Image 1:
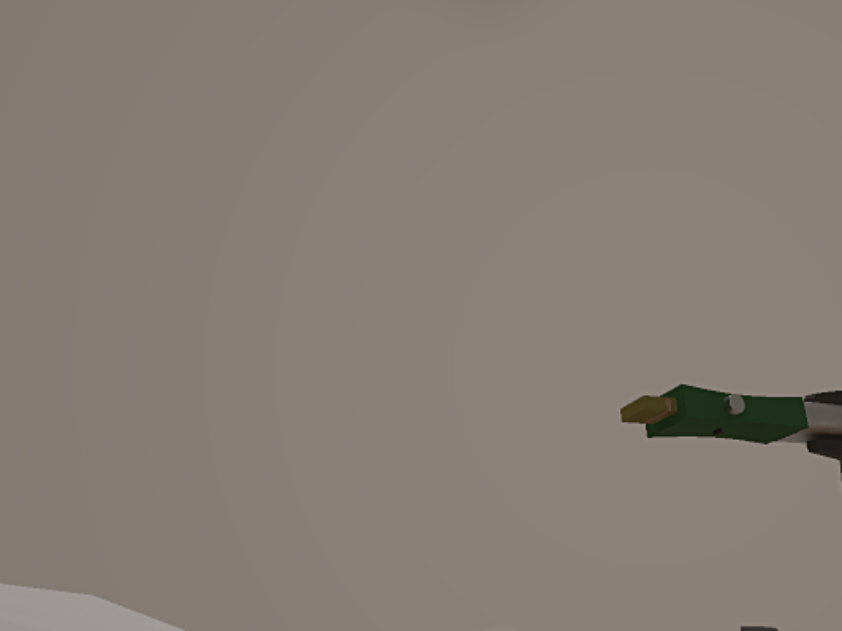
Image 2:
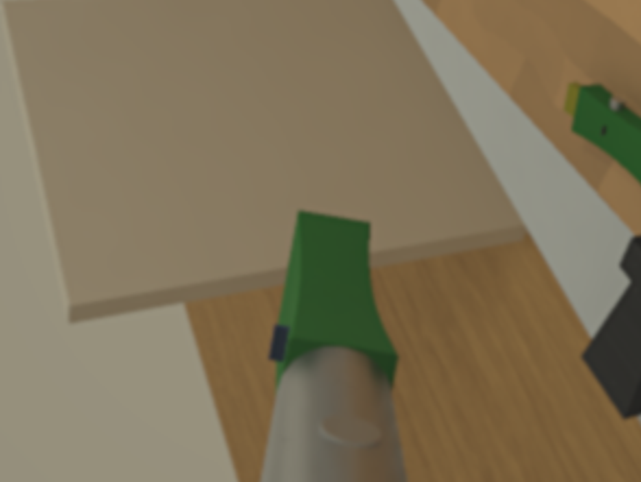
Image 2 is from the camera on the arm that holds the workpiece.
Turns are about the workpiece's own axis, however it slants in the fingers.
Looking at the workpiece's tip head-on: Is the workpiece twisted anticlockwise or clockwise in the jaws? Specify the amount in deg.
10° anticlockwise
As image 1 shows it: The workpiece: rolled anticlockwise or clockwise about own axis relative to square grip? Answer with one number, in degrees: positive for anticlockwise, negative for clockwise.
+10
